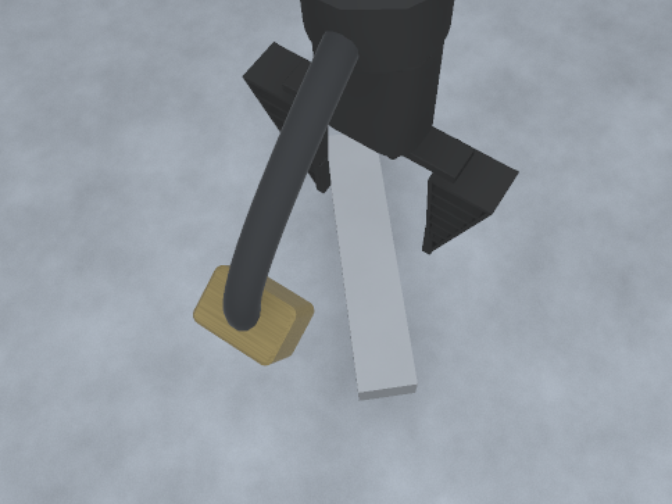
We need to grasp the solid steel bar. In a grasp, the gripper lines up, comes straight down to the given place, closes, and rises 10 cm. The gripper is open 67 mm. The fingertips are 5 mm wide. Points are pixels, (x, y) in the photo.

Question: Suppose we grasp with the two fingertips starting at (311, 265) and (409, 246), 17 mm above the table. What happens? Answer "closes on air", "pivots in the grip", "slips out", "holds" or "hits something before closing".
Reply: holds
